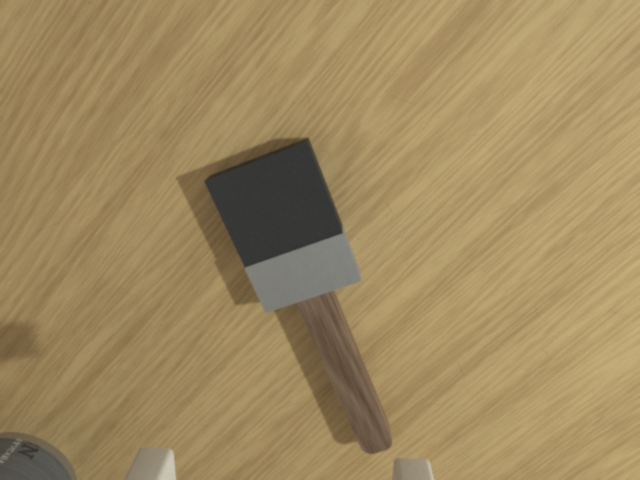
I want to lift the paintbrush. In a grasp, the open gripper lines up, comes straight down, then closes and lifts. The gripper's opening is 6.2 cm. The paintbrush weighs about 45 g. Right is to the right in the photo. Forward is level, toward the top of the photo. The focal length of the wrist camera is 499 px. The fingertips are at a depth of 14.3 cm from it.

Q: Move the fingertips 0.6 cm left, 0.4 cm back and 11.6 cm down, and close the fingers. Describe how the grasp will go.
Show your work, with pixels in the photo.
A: Open fingertips: [231, 298] and [353, 303]
Their height above the table: 0.5 cm
Way in: clear.
The fingers overlap it by 0.8 cm from their tips.
Width at the pads: 4.0 cm
Once gripped, the pads press on it about 15° from head-on.
Weight: about 45 g
Center of mass: [311, 286], 0.8 cm horizontally from the middle of where it's gripped
The pads can hold that.
Answer: It's held firmly, and lifts cleanly.

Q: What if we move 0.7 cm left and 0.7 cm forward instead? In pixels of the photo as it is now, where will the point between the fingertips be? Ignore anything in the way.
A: [258, 454]
